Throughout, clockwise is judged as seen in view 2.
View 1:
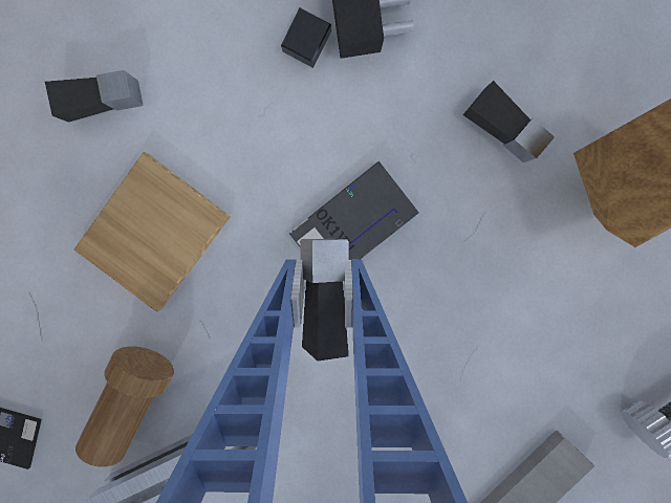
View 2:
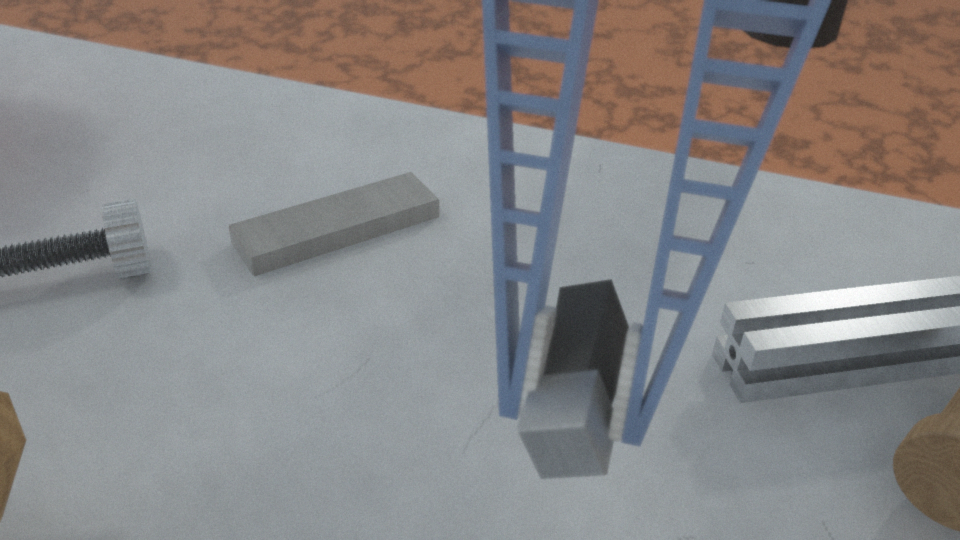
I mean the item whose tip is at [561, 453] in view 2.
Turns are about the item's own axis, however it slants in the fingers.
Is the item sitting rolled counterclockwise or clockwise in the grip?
Counterclockwise

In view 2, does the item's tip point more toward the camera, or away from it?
Toward

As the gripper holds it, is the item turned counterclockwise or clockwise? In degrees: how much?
Counterclockwise, 24°
